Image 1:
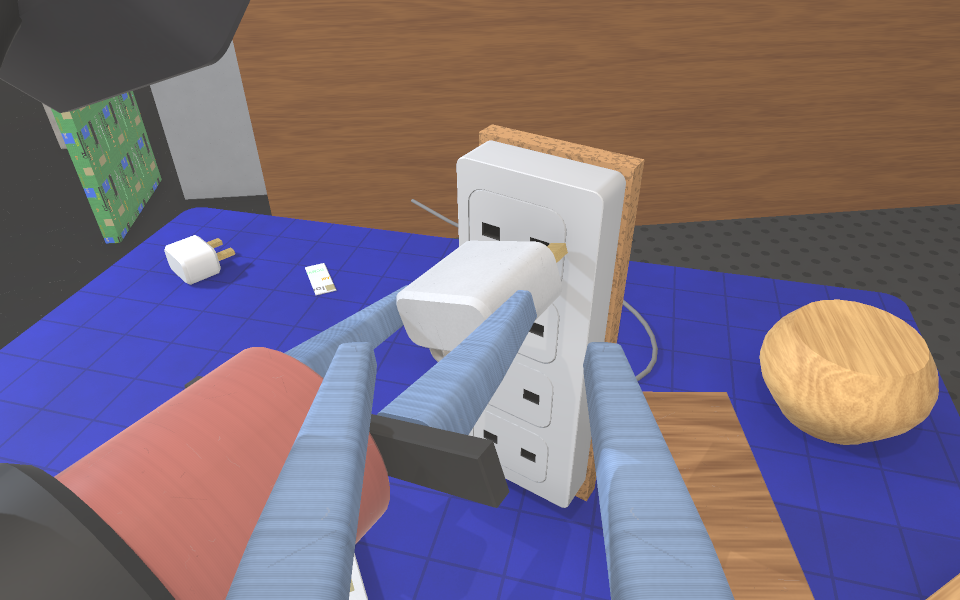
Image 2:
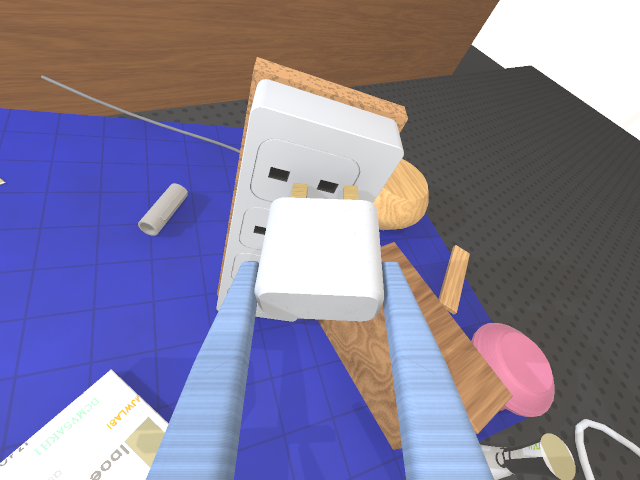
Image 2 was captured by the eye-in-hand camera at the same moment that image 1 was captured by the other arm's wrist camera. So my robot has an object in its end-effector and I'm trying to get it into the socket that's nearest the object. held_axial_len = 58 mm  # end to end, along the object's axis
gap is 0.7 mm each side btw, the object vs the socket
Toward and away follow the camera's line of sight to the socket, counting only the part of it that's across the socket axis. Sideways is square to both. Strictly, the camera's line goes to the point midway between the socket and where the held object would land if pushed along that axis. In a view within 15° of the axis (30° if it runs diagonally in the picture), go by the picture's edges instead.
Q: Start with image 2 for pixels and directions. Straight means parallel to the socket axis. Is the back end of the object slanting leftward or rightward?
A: It slants leftward.

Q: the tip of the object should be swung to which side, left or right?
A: left

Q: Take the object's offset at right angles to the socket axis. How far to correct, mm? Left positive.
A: 9.6 mm

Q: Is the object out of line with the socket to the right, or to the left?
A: right

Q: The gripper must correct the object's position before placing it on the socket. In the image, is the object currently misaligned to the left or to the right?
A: To the right

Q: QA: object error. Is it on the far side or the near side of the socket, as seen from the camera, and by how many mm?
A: Far side, 2.7 mm

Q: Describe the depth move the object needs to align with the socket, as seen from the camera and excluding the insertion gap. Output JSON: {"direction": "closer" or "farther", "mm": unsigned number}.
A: {"direction": "closer", "mm": 2.7}

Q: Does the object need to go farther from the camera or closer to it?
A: Closer to the camera, by 2.7 mm.

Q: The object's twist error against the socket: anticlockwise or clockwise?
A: The twist error is anticlockwise.
